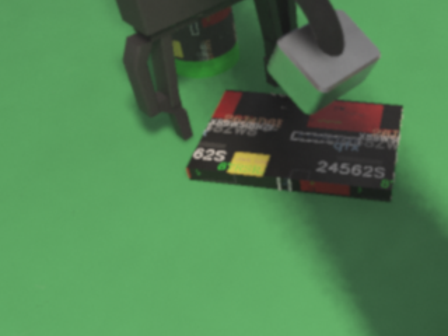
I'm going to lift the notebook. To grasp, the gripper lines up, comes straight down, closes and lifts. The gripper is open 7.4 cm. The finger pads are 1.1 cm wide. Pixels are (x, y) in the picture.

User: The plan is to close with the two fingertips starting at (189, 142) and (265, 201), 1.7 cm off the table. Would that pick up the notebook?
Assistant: No.
